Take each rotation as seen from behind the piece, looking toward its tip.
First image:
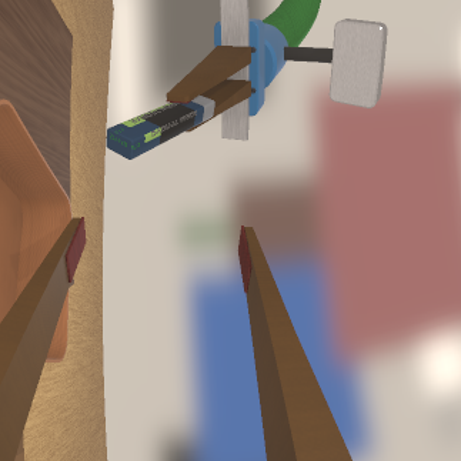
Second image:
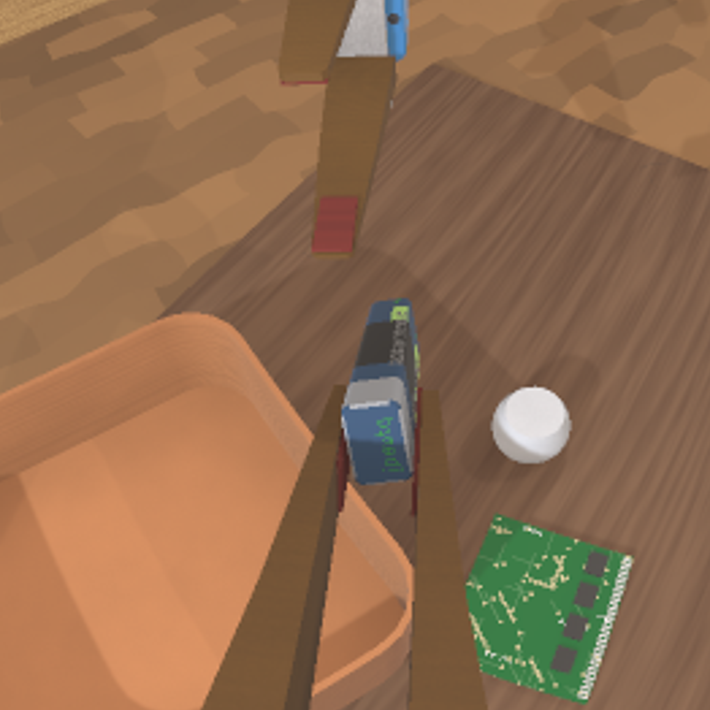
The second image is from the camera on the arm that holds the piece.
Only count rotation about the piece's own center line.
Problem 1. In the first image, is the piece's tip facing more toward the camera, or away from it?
Toward
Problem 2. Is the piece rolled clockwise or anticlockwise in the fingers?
Anticlockwise
